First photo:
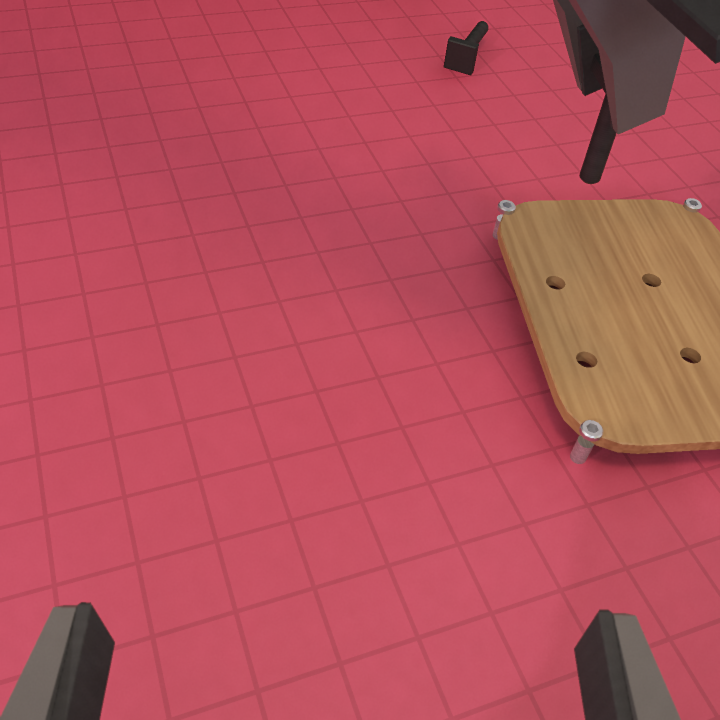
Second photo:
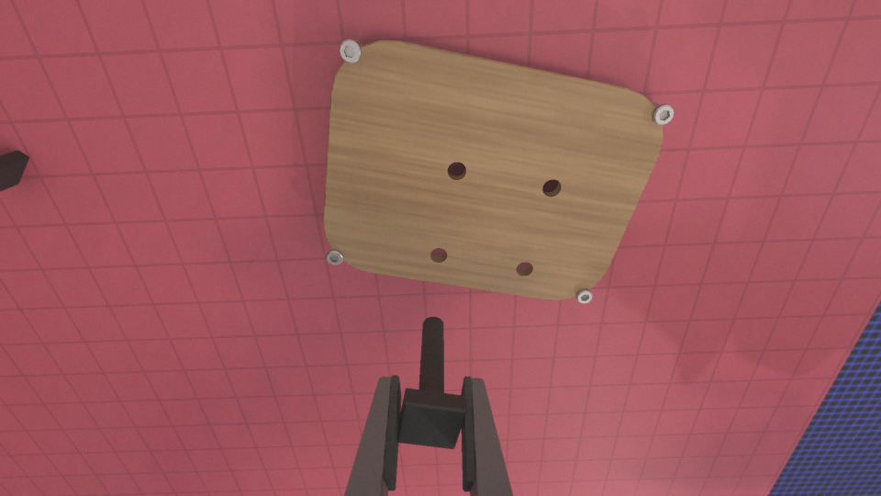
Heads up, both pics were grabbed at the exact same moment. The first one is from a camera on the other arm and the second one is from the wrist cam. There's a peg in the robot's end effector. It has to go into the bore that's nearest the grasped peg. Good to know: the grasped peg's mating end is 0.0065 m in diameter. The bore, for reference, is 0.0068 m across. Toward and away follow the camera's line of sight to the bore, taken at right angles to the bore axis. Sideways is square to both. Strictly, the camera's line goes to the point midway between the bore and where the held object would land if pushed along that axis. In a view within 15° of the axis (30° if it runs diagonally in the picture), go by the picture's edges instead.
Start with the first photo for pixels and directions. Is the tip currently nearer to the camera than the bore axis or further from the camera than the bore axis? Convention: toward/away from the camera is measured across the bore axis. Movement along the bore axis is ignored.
further

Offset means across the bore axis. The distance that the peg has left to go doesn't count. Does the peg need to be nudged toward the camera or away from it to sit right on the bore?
Toward it

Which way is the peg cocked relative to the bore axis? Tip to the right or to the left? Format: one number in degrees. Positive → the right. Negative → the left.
1

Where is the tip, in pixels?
[589, 179]

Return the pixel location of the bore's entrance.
[555, 282]

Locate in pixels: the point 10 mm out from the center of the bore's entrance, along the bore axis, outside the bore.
[563, 260]

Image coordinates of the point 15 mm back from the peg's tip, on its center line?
[603, 137]

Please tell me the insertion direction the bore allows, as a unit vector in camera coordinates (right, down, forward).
[-0.08, 0.66, 0.75]

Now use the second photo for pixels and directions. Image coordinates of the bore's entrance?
[438, 255]

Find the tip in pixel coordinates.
[433, 323]

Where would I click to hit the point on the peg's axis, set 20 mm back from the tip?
[431, 371]

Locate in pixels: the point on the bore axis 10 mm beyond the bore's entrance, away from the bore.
[438, 268]

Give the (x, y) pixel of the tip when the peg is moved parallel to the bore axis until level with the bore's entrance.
[434, 255]

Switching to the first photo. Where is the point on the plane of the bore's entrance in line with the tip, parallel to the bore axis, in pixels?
[553, 279]
